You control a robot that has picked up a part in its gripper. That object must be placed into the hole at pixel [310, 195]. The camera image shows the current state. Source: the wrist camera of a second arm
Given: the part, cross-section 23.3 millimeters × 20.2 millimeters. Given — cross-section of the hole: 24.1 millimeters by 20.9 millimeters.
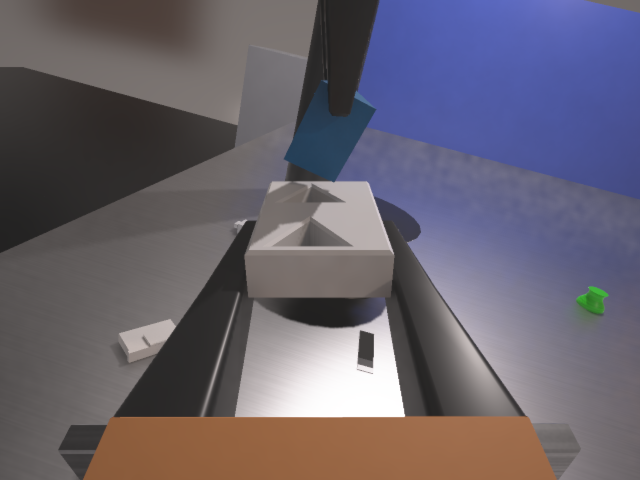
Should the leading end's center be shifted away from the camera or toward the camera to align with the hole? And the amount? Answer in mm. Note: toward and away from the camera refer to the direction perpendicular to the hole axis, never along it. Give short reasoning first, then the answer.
Leading end at [309, 164], hole at [310, 195]
Gap along the axis ≈ 8.8 mm
Pushed straight in, it lands at [309, 184]
Its miss has a component of 10.9 px away from the camera
Scale that way ≈ 0.77 px/mm
Offset = 10.9 / 0.77 = 14.2 mm
=> Toward, 14.2 mm
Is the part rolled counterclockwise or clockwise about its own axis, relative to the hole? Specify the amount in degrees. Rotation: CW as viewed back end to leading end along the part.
Counterclockwise, 1°
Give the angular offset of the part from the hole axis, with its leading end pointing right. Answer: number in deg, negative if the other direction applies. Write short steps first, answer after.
Leading end at [309, 164]
20 mm back along its center line: [331, 123]
If it were straight, that would be at [309, 116]
The difference has a component of 22.1 px right
At about 2.48 px/mm, that's 22.1 / 2.48 = 8.9 mm
Its back end leans asin(8.9 / 20) = 26° that way, so its leading end points left
=> -26
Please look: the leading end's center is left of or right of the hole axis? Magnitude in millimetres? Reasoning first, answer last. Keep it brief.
Leading end at [309, 164], hole at [310, 195]
Gap along the axis ≈ 8.8 mm
Pushed straight in, it lands at [309, 184]
Its miss has a component of 0.9 px left
Scale that way ≈ 2.38 px/mm
Offset = 0.9 / 2.38 = 0.4 mm
=> Left, 0.4 mm
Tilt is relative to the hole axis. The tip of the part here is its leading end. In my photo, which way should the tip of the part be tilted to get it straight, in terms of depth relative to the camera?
Toward the camera
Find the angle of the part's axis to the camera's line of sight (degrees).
68°
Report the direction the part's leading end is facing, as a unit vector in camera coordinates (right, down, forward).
[-0.45, 0.74, 0.51]
